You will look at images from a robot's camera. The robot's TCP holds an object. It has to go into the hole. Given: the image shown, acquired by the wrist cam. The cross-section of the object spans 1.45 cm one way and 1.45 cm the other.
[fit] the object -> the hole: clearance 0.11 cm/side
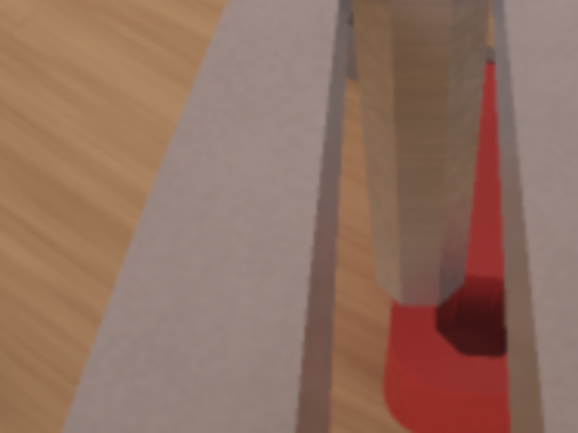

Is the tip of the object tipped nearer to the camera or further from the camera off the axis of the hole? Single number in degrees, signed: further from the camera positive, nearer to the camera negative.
5

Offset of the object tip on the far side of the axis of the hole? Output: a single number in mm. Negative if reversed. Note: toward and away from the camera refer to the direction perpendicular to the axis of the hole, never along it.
0

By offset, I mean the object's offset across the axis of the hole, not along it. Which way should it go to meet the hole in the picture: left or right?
Right

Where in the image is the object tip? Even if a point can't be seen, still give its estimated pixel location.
[420, 269]

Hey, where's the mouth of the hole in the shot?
[482, 315]

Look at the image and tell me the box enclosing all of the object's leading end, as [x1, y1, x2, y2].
[381, 236, 458, 302]

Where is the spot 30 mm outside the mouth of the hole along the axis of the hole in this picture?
[507, 232]

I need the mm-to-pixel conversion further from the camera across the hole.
4.8

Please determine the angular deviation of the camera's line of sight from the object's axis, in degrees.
24 degrees

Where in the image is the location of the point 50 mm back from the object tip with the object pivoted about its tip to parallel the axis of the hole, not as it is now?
[449, 84]

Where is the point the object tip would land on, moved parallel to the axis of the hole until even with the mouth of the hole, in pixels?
[415, 299]

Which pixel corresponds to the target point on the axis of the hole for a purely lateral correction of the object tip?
[491, 285]

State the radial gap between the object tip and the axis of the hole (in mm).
12 mm
